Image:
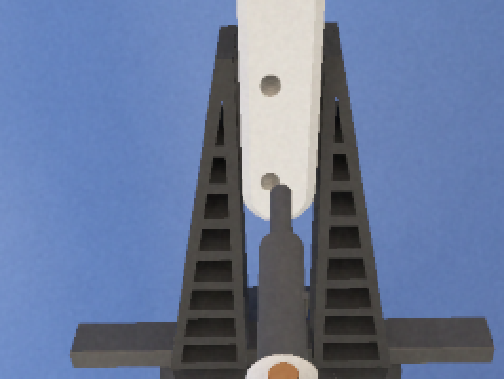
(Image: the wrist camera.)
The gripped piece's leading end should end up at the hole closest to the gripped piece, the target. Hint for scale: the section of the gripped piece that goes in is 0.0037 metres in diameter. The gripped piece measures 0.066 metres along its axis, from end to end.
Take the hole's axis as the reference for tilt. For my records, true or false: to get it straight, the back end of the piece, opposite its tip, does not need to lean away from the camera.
True
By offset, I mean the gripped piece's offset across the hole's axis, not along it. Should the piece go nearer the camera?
Yes
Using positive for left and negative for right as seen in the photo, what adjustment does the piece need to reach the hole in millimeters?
+1.7 mm
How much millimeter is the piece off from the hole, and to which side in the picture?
1.7 mm to the right
